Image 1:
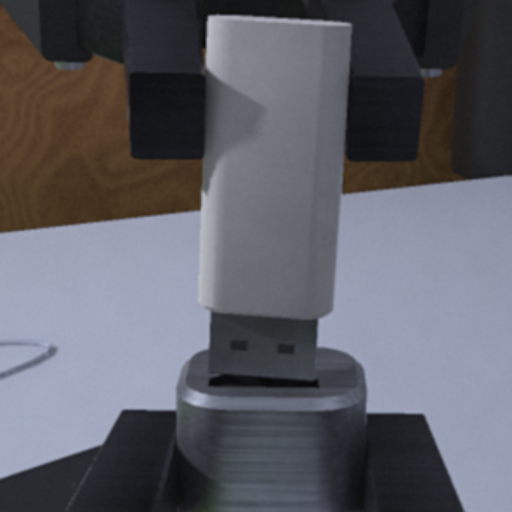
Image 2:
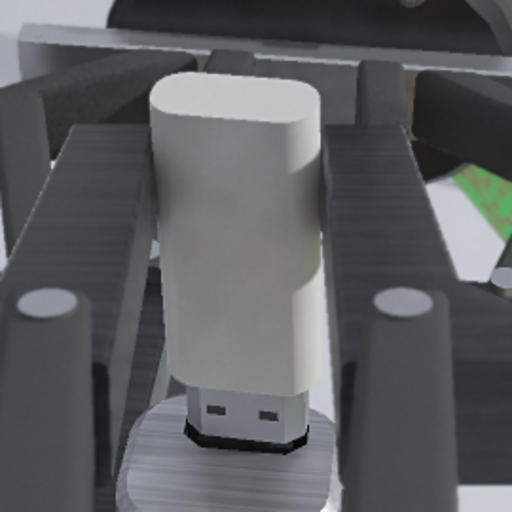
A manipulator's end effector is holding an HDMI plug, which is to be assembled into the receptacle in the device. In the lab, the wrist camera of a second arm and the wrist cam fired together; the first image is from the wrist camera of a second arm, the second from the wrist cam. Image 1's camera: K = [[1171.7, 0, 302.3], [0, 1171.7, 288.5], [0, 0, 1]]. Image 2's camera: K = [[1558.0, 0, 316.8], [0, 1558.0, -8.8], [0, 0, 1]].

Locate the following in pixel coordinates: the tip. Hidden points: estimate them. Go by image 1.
[262, 372]
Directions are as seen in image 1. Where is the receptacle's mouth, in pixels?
[264, 380]
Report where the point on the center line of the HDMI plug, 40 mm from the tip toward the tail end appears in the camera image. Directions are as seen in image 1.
[277, 68]
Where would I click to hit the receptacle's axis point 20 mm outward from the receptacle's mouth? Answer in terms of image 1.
[264, 234]
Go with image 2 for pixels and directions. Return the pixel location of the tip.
[247, 426]
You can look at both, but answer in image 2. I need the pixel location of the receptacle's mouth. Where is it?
[245, 435]
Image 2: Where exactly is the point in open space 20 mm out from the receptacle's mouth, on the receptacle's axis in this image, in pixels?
[247, 302]
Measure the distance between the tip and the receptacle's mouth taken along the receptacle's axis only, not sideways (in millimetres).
1 mm
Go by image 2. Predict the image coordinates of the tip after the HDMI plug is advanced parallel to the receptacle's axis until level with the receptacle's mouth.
[247, 434]
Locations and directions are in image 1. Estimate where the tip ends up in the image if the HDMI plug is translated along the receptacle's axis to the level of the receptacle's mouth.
[262, 380]
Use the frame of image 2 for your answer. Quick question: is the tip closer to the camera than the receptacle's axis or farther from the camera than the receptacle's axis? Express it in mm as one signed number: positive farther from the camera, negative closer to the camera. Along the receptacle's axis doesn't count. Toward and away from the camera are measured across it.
0
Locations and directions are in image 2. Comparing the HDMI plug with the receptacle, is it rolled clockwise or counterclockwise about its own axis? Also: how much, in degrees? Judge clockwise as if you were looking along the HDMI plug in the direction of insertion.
clockwise, 4°
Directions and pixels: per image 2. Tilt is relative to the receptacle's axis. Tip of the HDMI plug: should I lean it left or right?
Left.
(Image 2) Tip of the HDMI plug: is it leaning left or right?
Right.
